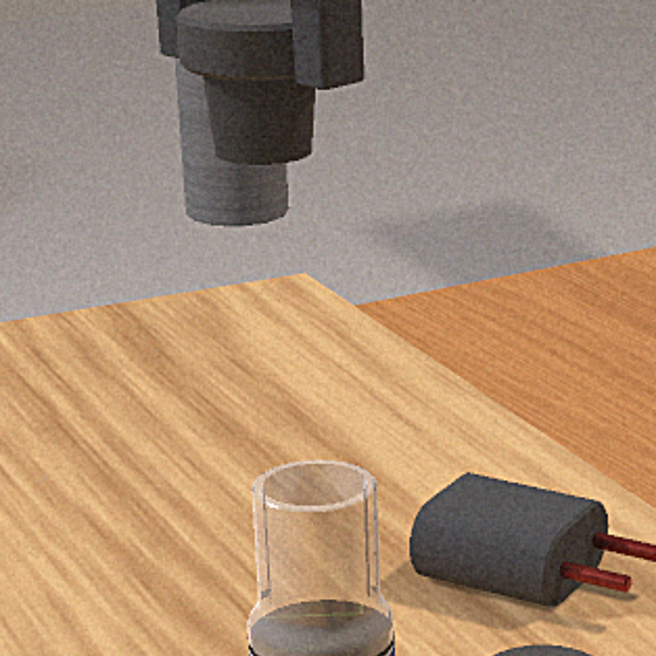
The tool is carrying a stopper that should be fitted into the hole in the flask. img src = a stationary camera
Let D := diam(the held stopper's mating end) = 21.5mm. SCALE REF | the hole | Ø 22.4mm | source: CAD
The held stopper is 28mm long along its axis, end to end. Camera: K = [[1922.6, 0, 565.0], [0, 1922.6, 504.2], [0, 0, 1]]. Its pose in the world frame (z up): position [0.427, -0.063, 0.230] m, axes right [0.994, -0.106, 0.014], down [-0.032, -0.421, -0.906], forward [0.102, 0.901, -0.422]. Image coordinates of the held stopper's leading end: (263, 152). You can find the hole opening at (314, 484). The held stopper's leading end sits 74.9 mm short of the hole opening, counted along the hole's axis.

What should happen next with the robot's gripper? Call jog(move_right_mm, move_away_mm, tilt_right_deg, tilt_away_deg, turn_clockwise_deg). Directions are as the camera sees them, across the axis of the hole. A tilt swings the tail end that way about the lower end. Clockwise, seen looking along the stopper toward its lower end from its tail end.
jog(7.1, 6.3, 0, 0, 0)

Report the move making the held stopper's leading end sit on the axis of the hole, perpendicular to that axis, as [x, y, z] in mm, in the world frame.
[6.8, 6.6, 0.0]

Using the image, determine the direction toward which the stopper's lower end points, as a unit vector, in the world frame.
[0.00, 0.00, -1.00]

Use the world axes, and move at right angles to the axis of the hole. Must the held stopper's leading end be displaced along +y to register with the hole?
Yes
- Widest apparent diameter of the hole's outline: 104 px
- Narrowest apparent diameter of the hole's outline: 42 px
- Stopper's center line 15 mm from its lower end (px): (259, 76)
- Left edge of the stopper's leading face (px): (215, 153)
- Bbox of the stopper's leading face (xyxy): [215, 140, 311, 164]
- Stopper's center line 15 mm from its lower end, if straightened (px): (259, 76)
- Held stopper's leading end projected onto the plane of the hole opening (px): (282, 497)
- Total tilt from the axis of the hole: 0°
